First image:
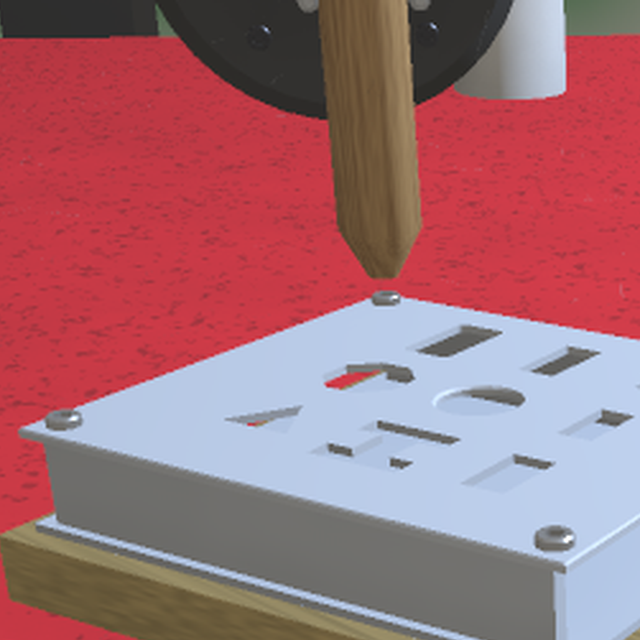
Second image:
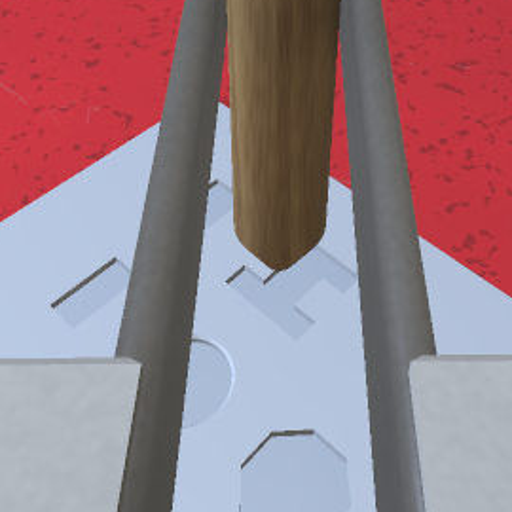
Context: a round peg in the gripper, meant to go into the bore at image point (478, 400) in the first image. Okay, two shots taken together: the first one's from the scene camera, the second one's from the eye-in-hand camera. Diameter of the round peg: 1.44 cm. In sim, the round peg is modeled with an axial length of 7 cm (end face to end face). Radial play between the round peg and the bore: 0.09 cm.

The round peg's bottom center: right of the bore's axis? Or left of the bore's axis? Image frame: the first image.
left
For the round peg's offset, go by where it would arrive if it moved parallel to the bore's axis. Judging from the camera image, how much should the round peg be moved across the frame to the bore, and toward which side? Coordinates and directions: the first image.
15.5 mm toward the right
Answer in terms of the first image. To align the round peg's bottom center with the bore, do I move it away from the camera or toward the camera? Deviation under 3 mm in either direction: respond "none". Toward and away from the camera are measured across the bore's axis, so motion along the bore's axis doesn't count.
away
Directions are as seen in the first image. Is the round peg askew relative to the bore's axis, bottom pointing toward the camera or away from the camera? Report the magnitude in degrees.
0°
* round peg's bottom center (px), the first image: (383, 275)
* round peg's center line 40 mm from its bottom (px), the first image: (365, 38)
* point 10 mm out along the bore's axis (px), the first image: (476, 348)
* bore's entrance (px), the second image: (185, 378)
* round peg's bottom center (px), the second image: (279, 257)
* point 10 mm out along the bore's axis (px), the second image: (181, 345)
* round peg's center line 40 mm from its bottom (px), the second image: (282, 64)
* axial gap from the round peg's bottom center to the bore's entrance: 26.0 mm
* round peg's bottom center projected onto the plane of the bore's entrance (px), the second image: (277, 350)
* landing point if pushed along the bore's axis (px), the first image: (394, 415)
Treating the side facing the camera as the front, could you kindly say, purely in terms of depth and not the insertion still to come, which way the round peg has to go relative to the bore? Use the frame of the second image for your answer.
Toward the front
